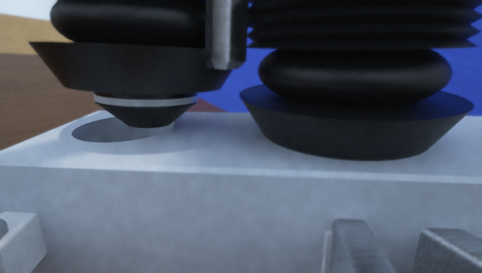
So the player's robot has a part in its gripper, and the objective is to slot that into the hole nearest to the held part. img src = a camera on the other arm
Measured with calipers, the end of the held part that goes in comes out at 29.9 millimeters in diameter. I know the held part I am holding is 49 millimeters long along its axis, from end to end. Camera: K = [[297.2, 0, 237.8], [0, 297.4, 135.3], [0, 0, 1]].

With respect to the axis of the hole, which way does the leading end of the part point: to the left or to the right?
Left
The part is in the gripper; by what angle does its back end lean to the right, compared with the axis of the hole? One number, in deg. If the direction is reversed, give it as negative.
4
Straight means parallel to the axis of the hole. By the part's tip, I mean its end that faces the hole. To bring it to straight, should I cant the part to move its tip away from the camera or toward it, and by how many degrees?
Tip away from the camera, 2°
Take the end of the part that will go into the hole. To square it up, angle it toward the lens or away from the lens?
Away from the lens
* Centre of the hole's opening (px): [125, 126]
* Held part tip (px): [149, 123]
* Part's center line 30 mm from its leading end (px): [145, 22]
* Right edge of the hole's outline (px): [174, 121]
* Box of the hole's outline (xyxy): [71, 114, 174, 142]
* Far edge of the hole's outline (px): [126, 115]
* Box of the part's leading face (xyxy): [126, 119, 170, 128]
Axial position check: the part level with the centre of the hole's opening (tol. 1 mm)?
Yes
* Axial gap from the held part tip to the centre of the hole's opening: 1 mm
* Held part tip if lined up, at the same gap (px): [125, 124]
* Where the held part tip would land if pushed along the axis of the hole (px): [149, 125]
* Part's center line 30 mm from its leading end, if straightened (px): [137, 21]
